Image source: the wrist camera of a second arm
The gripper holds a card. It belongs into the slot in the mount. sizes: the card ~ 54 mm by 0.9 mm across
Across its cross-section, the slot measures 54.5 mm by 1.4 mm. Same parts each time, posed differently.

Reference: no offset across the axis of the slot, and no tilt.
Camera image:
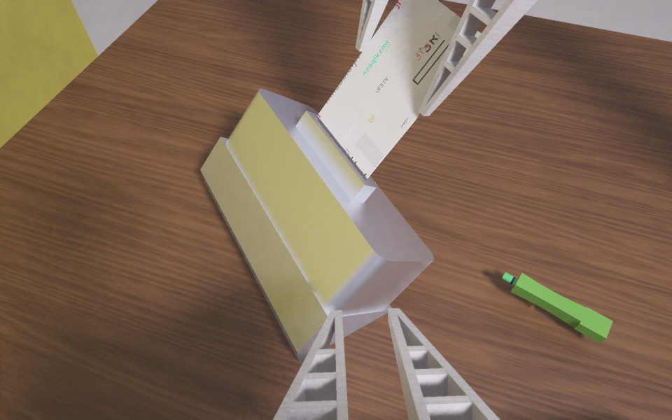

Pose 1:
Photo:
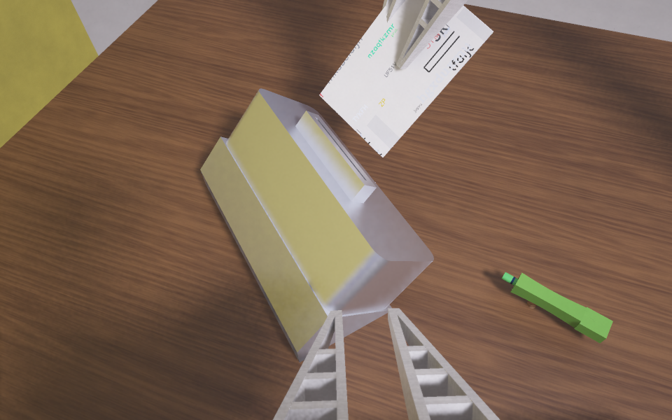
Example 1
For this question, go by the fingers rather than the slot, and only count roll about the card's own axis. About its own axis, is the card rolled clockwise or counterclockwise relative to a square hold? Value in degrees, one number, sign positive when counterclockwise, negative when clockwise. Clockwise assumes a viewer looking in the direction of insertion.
22
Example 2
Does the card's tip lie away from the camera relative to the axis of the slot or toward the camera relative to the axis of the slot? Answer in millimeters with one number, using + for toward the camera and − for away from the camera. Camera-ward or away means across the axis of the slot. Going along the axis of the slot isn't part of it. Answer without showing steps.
-21.0
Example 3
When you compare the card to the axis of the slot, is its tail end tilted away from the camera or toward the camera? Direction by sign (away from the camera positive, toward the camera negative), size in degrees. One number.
-1
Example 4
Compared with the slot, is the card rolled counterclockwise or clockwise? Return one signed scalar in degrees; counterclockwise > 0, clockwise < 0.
22
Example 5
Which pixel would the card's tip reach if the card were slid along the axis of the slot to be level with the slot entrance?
(343, 135)
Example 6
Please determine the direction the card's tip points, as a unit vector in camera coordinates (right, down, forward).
[-0.60, 0.68, 0.42]

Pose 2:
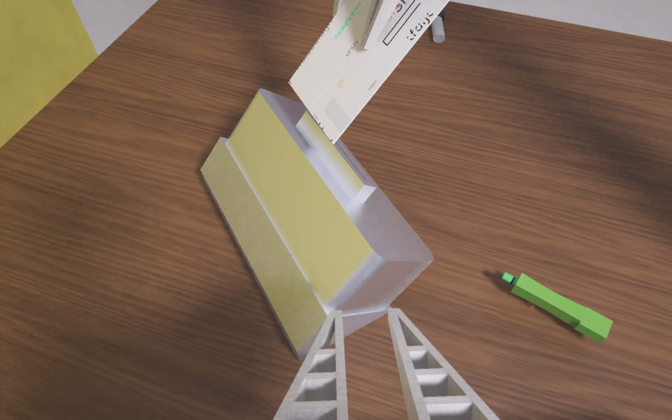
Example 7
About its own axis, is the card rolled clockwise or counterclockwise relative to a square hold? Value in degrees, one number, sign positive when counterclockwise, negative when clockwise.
8
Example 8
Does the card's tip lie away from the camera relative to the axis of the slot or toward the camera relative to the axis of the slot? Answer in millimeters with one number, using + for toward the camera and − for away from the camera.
5.2
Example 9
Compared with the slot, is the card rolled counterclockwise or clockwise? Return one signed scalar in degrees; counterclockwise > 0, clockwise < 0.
-2
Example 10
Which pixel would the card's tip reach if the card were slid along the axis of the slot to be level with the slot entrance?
(301, 122)
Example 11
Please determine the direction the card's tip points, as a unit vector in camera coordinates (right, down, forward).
[-0.60, 0.69, 0.40]

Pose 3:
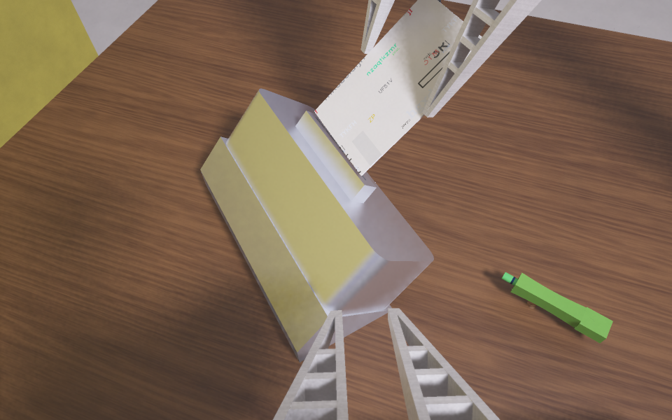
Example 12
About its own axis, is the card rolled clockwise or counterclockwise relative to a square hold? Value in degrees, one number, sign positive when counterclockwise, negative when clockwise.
0
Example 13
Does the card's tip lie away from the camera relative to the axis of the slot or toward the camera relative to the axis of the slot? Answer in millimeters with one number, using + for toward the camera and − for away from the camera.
3.8
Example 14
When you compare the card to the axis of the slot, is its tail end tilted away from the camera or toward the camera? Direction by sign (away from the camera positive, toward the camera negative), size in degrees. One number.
6
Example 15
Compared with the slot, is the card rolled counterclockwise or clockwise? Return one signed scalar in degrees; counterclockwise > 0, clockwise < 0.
-2
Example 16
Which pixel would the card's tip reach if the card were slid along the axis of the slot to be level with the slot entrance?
(333, 145)
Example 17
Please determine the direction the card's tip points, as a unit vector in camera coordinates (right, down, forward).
[-0.69, 0.66, 0.30]

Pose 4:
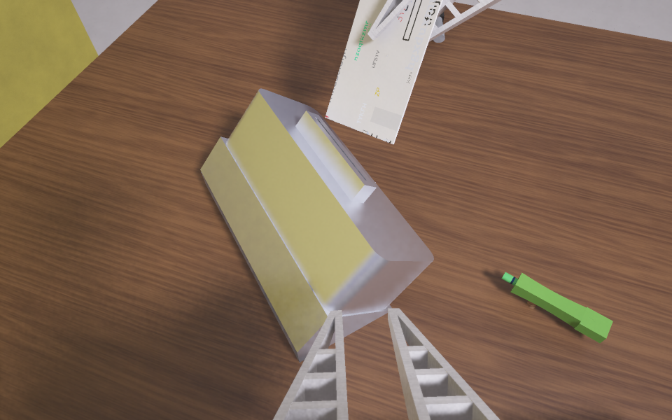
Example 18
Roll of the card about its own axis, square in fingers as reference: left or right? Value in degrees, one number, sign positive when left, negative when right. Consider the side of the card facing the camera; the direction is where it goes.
30
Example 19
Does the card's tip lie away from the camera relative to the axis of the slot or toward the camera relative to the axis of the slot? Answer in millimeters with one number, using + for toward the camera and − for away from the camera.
-7.5
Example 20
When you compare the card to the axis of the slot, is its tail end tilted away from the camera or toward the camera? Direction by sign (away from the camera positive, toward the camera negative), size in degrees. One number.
11
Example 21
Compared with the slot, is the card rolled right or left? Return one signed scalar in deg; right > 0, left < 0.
0
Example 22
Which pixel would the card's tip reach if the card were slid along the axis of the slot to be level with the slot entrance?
(345, 146)
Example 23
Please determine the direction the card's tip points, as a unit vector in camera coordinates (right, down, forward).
[-0.29, 0.92, 0.25]

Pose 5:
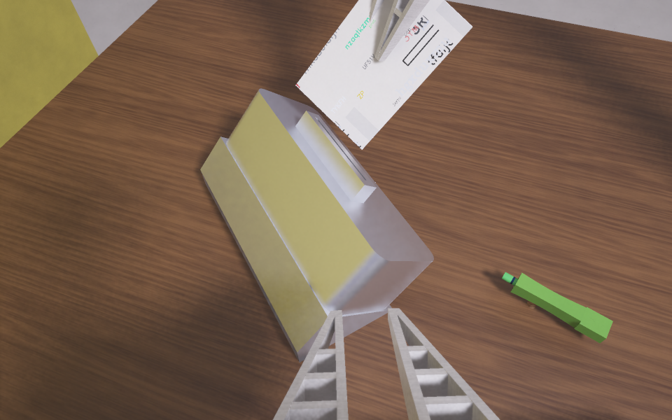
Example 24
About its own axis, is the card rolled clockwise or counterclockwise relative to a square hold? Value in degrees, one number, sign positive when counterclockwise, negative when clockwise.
30
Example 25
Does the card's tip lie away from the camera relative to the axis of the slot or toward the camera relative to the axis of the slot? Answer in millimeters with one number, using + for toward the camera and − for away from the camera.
-18.7
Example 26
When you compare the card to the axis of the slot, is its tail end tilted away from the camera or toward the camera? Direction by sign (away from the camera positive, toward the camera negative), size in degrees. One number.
-3
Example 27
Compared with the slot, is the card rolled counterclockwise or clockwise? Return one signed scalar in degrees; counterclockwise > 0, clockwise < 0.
30
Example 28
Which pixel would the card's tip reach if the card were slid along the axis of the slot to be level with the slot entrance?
(324, 123)
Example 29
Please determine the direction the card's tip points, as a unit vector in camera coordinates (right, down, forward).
[-0.61, 0.65, 0.45]

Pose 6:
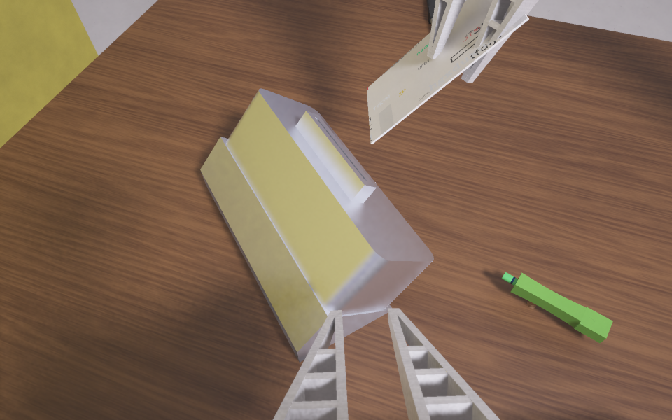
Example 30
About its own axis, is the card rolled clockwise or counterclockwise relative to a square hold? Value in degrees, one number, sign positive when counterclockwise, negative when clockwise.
-29
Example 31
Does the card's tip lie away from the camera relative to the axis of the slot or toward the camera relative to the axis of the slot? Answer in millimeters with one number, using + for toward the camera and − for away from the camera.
-2.5
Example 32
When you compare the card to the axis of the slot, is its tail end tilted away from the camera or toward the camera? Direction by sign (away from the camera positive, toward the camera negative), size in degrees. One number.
-7
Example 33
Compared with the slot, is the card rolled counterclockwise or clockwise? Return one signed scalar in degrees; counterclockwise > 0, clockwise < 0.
-29
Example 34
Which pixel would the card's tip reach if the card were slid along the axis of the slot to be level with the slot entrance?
(343, 148)
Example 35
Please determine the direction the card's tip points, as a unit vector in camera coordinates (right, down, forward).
[-0.70, 0.51, 0.50]

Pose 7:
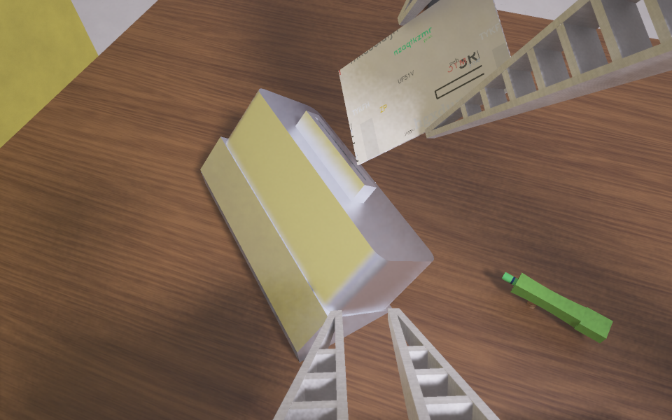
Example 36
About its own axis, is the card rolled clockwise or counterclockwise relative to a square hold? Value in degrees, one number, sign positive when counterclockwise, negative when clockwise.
0
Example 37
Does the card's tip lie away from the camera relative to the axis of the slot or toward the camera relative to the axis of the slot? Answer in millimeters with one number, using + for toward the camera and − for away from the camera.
6.4
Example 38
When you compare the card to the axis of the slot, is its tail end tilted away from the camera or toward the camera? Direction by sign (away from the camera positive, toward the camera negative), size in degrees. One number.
-22
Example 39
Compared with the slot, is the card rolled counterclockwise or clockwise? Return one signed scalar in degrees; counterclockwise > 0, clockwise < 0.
0
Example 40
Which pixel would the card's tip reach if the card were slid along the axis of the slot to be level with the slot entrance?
(328, 143)
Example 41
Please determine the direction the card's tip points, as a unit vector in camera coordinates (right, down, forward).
[-0.70, 0.29, 0.65]
